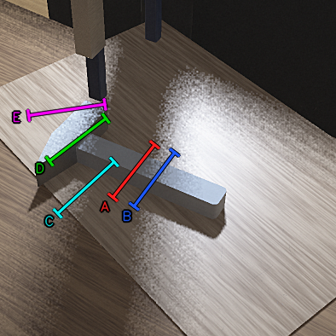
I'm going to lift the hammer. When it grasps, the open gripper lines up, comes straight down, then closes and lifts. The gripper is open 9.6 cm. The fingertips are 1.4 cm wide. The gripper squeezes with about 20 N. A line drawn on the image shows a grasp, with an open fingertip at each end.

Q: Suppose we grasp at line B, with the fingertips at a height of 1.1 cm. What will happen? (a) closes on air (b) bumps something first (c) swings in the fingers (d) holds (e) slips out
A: c
